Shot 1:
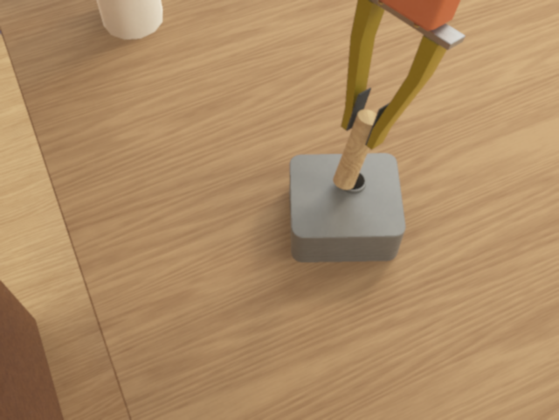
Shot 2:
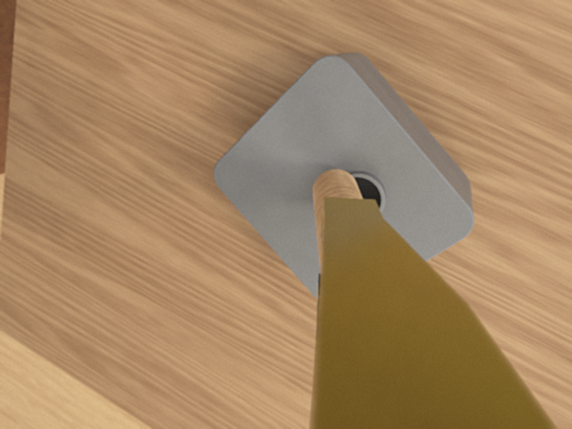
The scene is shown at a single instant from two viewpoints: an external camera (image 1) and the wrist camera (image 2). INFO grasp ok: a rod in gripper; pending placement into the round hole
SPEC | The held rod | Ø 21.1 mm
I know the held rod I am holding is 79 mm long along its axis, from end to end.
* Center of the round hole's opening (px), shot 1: [353, 180]
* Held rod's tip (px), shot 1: [343, 181]
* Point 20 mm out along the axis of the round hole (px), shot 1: [355, 168]
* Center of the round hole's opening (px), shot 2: [358, 199]
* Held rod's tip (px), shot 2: [335, 190]
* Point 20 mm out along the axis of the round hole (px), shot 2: [349, 213]
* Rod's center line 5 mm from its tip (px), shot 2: [335, 194]
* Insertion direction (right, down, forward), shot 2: [0.33, -0.35, 0.88]
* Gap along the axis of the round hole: 0.004 m
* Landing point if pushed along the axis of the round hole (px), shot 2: [337, 187]
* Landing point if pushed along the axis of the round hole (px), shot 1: [343, 184]
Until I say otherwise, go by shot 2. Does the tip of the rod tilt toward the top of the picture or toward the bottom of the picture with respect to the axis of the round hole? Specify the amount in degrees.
1° up
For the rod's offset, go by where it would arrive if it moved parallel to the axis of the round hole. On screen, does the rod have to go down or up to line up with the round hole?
Down
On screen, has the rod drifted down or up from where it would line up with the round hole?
Up
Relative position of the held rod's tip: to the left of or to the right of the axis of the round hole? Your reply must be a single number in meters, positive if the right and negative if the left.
-0.010
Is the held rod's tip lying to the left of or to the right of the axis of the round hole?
Left
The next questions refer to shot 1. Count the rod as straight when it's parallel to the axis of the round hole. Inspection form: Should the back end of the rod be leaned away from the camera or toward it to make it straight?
The back end should be leaned 15° toward the camera.
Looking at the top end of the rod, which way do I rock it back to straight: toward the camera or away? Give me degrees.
Toward the camera, 15°
